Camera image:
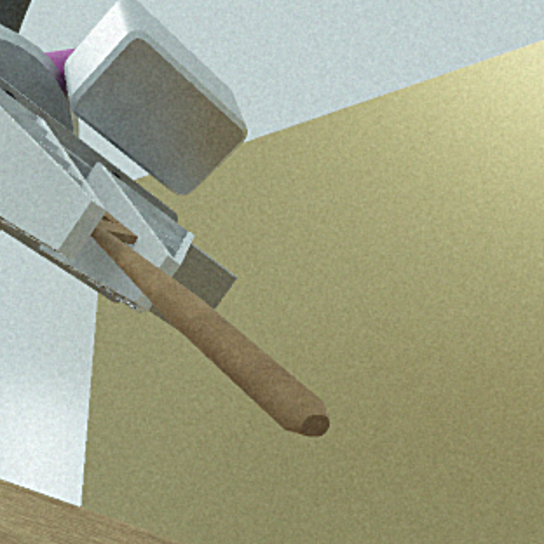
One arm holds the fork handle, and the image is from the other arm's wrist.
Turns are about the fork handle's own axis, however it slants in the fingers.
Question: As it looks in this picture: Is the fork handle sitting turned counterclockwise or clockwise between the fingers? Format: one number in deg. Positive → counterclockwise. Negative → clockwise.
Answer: 22.6
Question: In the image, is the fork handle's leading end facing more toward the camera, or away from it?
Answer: toward
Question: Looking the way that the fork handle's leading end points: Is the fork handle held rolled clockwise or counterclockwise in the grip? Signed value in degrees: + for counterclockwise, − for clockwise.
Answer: -22.6
